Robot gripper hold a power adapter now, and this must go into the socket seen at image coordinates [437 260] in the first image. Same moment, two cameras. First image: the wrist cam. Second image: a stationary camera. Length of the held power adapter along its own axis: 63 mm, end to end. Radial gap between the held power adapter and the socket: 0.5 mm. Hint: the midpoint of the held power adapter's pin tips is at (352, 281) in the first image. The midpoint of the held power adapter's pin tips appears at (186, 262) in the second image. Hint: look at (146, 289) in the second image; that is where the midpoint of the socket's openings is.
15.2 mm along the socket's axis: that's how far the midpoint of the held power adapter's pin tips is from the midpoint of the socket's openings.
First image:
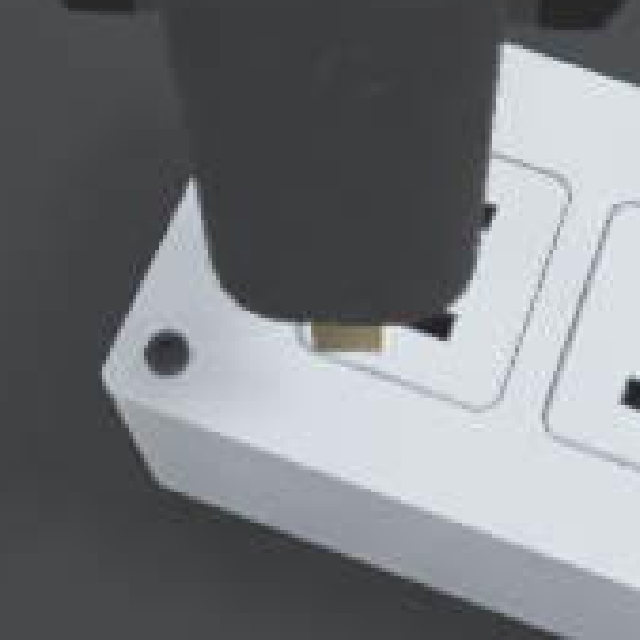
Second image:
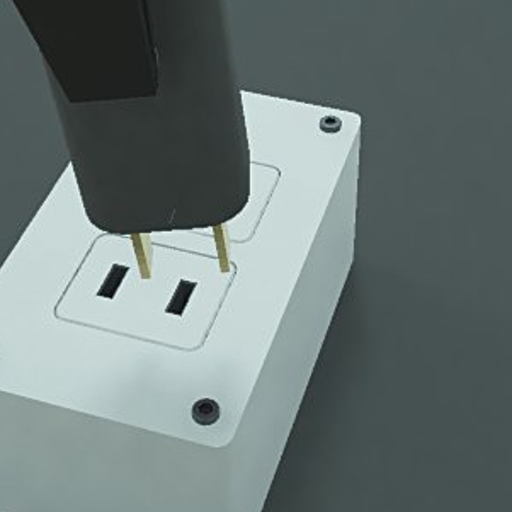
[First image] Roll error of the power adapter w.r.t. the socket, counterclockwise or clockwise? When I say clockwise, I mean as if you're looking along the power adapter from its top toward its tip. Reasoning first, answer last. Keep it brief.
Across its tip, its midline runs from (317, 280) to (386, 282)
Matched to the socket, that would run from (320, 271) to (384, 292)
So it's rolled about 18° counterclockwise
Final answer: Counterclockwise
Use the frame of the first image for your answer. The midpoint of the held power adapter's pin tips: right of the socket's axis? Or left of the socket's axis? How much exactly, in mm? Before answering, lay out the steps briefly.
Tip at (352, 281), socket at (437, 260)
Gap along the axis ≈ 15.2 mm
Pushed straight in, it lands at (354, 332)
Its miss has a component of 80.5 px left
Scale that way ≈ 9.81 px/mm
Offset = 80.5 / 9.81 = 8.2 mm
Final answer: Left, 8.2 mm
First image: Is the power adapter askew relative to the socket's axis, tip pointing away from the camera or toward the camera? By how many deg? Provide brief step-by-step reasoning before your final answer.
If it were straight, the power adapter would be seen about 20° from end-on
It's seen about 25° from end-on
Its top leans 25 - 20 = 5° away from the camera, so its tip points toward the camera
Final answer: Toward, 5°
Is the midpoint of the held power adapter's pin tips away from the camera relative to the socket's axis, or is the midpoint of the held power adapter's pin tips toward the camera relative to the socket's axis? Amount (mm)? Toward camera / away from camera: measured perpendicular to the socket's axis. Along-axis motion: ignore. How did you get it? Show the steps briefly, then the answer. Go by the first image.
The first image: tip at (352, 281), socket at (437, 260)
The second image: tip at (186, 262), socket at (146, 289)
Let g be the gap along the axis, d the offset away from the first image's camera, and s the offset to the right in the first image
s ≈ -8.2 mm
In the first image it looks -2.7 mm out along the axis: 0.35 g + 0.94 d + 0.07 s = -2.7
In the second image it looks 3.4 mm out along the axis: 0.67 g + 0.1 d + 0.73 s = 3.4
Solving: g = 15.2 mm, d = -7.9 mm
Final answer: Toward, 7.9 mm
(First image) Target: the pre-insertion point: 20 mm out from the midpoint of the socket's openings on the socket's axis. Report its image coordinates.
(444, 184)
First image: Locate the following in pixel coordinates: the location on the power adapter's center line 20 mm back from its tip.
(348, 177)
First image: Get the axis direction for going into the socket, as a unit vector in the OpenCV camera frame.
[-0.04, 0.45, 0.89]
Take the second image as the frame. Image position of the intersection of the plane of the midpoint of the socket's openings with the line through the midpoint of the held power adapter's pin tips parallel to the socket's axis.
(191, 324)
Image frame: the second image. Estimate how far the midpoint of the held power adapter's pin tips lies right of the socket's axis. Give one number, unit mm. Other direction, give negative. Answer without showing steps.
7.0
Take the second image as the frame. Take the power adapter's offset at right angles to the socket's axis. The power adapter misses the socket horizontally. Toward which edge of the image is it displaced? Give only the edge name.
right
